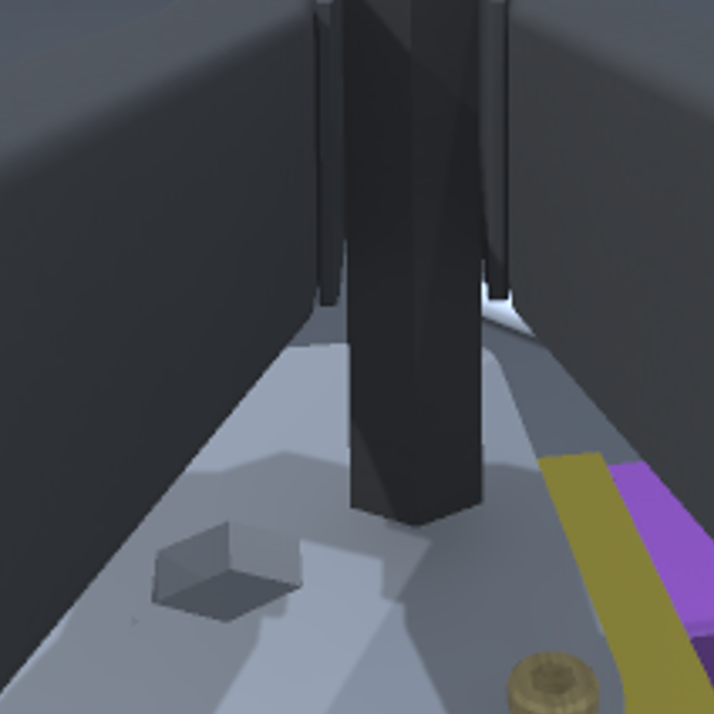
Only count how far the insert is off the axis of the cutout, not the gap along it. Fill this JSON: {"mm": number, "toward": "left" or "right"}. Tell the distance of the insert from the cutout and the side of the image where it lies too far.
{"mm": 16.0, "toward": "right"}

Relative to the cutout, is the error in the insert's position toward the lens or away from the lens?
Away from the lens

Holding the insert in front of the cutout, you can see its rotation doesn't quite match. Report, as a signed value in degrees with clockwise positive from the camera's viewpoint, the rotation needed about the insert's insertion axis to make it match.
-7 degrees
